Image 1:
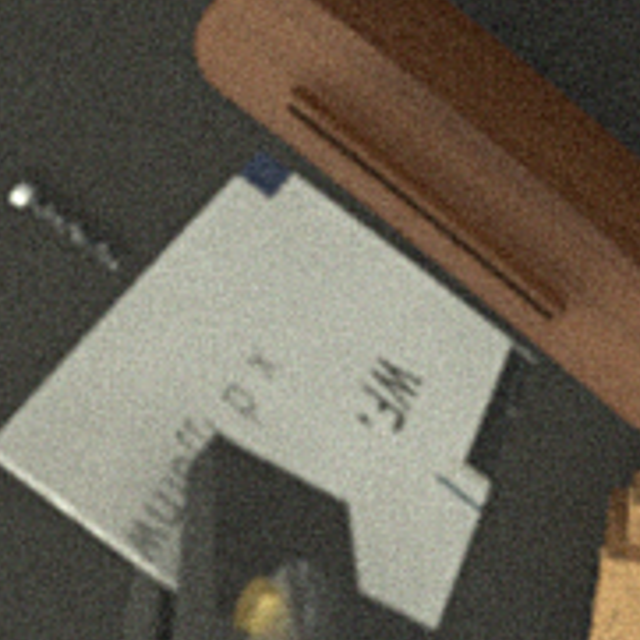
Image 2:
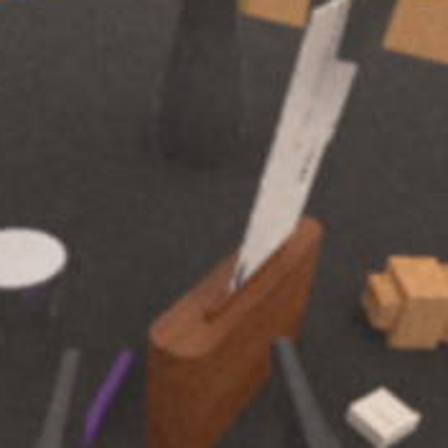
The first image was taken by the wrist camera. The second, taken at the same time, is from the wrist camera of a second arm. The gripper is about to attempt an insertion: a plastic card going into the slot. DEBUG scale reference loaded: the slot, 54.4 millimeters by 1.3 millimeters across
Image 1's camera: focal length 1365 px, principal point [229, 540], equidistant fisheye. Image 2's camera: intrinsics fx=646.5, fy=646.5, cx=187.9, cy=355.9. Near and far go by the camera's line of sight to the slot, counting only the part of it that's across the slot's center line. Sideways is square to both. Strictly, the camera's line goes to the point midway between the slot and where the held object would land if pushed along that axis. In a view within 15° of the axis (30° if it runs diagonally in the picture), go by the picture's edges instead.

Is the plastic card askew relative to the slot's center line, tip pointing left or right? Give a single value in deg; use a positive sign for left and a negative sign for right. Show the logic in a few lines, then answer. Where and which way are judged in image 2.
Tip at [267, 255]
50 mm back along its center line: [311, 121]
If it were straight, that would be at [293, 115]
The difference has a component of 19.4 px right
At about 3.38 px/mm, that's 19.4 / 3.38 = 5.7 mm
Its rear end leans asin(5.7 / 50) = 7° that way, so its tip points left
So: 7
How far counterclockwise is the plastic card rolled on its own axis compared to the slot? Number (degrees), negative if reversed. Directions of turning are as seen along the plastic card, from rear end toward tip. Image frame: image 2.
1
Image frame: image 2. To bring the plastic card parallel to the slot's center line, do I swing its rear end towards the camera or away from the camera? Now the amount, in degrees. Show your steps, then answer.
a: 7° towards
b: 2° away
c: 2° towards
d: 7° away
If it were straight, the plastic card would be seen about 57° from end-on
It's seen about 55° from end-on
Its rear end leans 57 - 55 = 2° towards the camera, so its tip points away from the camera
So: b
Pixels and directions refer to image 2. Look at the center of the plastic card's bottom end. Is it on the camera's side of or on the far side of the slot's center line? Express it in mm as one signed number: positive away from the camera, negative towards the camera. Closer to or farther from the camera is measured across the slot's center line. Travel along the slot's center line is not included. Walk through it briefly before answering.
Image 2: tip at [267, 255], slot at [249, 269]
Image 1: tip at [399, 256], slot at [422, 211]
Let g be the gap along the axis, d the offset away from image 2's camera, and s the offset to the right in image 2
s ≈ 5.3 mm
In image 2 it looks 5.9 mm out along the axis: 0.82 g + 0.57 d - 0.01 s = 5.9
In image 1 it looks 0.2 mm across the axis (right is positive): 0.98 d + 0.21 s = 0.2
Solving: g = 7.9 mm, d = -0.9 mm
So: -0.9
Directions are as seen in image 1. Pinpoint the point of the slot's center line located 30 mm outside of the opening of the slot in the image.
[385, 276]
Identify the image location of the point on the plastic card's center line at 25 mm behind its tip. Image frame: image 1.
[353, 330]
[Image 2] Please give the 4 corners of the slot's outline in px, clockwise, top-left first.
[210, 304], [280, 238], [283, 239], [213, 305]
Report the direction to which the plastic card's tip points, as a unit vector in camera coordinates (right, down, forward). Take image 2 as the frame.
[-0.18, 0.68, 0.71]
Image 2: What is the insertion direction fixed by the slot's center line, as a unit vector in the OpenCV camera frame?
[-0.07, 0.73, 0.68]
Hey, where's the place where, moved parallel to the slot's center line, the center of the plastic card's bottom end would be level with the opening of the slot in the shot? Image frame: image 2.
[263, 273]
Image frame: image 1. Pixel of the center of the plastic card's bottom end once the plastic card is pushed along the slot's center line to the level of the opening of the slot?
[408, 239]
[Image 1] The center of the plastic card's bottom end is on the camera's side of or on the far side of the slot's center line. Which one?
far side
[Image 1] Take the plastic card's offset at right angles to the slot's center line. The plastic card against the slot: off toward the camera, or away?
away
